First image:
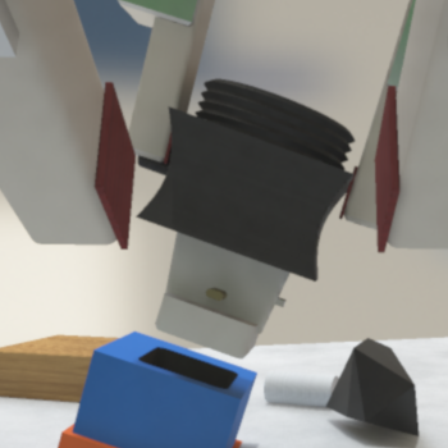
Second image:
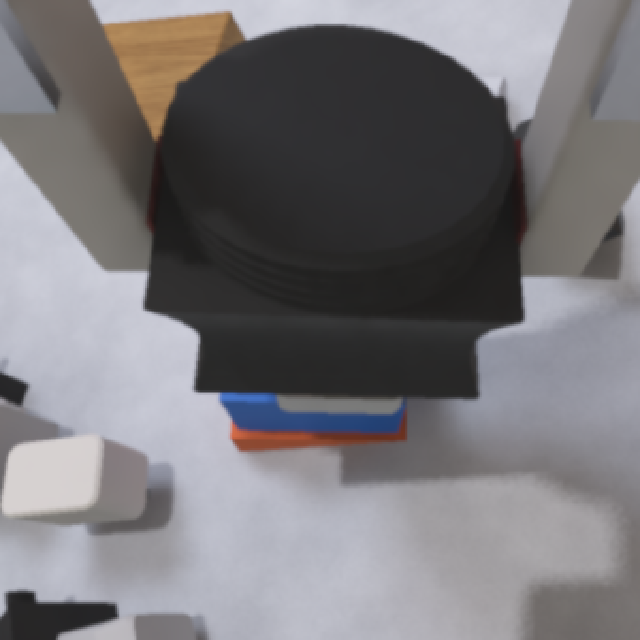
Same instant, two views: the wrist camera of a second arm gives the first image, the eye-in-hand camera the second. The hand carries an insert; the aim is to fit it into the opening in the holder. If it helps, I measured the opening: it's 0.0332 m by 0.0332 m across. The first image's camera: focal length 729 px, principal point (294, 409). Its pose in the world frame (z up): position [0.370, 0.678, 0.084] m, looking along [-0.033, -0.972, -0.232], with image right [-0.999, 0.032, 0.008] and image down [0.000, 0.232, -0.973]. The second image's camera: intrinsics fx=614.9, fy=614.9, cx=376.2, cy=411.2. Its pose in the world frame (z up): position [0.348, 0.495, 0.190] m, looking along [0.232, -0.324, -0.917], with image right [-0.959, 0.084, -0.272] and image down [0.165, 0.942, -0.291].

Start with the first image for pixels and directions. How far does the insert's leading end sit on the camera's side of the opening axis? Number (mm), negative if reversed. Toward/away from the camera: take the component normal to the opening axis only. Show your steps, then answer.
The first image: tip at (205, 339), opening at (190, 366)
The second image: tip at (340, 358), opening at (328, 331)
Let g be the gap along the axis, d the offset away from the first image's camera, and s the offset to the right in the first image
s ≈ 2.3 mm
In the first image it looks 10.4 mm out along the axis: 0.97 g + 0.23 d = 10.4
In the second image it looks -7.4 mm out along the axis: 0.42 g + 0.91 d + 0.02 s = -7.4
Solving: g = 14.2 mm, d = -14.7 mm
Final answer: 14.7
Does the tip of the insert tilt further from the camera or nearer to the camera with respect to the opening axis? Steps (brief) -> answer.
If it were straight, the insert would be seen about 79° from end-on
It's seen about 81° from end-on
Its rear end leans 81 - 79 = 2° further from the camera, so its tip points nearer to the camera
Final answer: nearer
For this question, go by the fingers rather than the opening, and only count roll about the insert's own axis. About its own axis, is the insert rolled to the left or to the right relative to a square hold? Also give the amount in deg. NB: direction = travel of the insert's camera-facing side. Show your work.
Across its tip, its midline runs from (164, 325) to (247, 354)
Square in the fingers, that would run from (164, 325) to (247, 354)
So it's rolled about 0°
Final answer: 0 degrees
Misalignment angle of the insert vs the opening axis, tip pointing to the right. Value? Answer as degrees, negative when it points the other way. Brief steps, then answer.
Tip at (205, 339)
50 mm back along its center line: (252, 196)
If it were straight, that would be at (249, 194)
The difference has a component of 3.6 px to the right
At about 3.09 px/mm, that's 3.6 / 3.09 = 1.2 mm
Its rear end leans asin(1.2 / 50) = 1° that way, so its tip points to the left
Final answer: -1
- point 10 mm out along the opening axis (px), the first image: (198, 341)
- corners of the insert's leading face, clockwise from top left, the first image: (154, 328), (174, 321), (251, 349), (241, 360)
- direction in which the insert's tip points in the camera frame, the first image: [-0.33, 0.92, 0.20]
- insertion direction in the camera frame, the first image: [-0.31, 0.92, 0.24]
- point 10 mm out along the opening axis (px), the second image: (326, 316)
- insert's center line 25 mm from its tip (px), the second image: (340, 312)
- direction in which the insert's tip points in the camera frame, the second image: [-0.05, 0.33, 0.94]
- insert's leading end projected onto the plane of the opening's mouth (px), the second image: (341, 377)
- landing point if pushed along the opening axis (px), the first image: (194, 378)
